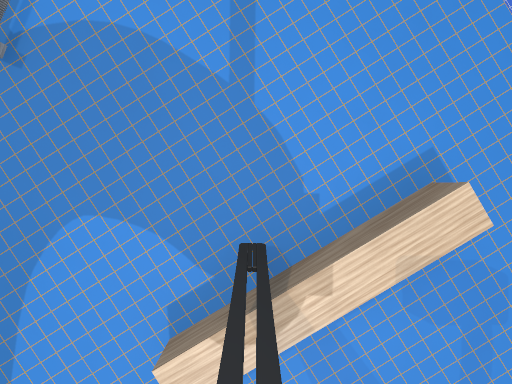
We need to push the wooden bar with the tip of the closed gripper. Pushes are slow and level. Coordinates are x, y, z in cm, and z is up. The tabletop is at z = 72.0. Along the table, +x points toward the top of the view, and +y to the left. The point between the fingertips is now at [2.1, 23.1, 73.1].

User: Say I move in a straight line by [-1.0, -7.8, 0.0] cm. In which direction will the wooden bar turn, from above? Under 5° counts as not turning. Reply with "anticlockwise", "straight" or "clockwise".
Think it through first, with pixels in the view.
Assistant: The push goes from [252, 245] to [388, 261].
In the view, it goes mostly right.
The center of mass is at [315, 287].
The push's line passes above the center of mass.
Pushing right, above the center of mass, turns it clockwise.
Answer: clockwise

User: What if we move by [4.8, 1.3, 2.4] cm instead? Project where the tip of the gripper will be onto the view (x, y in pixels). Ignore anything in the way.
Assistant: [224, 156]

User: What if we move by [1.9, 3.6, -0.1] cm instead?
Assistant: [189, 211]

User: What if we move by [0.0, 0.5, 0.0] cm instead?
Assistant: [244, 245]

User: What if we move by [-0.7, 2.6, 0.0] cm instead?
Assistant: [206, 258]

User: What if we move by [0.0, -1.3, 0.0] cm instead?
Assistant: [275, 245]
